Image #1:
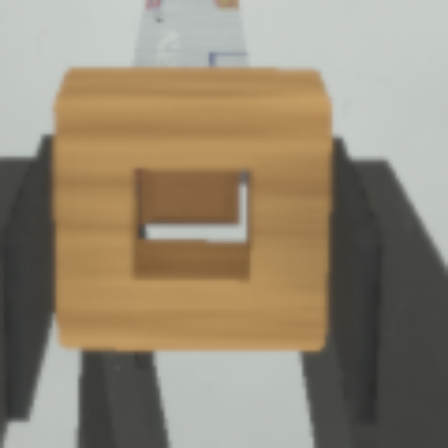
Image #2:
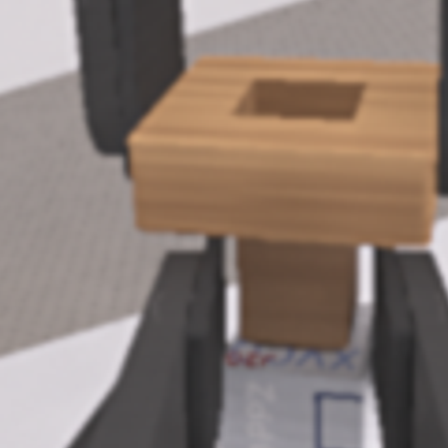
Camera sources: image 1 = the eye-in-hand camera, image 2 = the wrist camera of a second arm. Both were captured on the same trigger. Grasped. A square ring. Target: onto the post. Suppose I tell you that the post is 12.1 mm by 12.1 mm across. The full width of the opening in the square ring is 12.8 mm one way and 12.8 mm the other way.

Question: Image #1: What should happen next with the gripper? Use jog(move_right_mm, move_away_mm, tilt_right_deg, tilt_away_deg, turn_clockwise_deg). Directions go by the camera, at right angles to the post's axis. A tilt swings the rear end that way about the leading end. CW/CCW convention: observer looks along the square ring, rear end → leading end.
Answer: jog(-0.3, 0.0, 0, 0, 0)
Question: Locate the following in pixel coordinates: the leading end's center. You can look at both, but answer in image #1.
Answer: (192, 188)
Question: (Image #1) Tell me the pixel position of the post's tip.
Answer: (190, 185)
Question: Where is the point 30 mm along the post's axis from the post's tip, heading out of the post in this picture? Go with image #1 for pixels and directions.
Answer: (188, 322)
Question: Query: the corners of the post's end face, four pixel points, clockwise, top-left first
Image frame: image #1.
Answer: (155, 152), (225, 153), (224, 218), (155, 217)
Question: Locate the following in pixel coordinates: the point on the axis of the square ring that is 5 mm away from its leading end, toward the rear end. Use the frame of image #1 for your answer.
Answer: (192, 207)
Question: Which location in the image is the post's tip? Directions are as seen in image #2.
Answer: (300, 188)
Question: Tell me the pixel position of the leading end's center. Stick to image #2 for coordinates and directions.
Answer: (302, 181)
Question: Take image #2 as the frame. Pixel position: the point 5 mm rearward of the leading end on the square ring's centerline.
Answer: (301, 138)
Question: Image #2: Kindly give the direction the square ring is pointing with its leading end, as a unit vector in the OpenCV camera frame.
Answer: [0.01, 0.96, 0.27]
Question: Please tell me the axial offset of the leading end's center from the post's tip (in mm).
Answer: 0.8
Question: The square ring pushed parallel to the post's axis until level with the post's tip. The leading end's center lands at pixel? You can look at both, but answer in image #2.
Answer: (302, 188)
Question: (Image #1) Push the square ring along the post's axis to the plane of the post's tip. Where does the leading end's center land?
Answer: (192, 185)
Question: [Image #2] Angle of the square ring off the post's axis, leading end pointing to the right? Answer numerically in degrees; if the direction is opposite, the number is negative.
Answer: 0.0
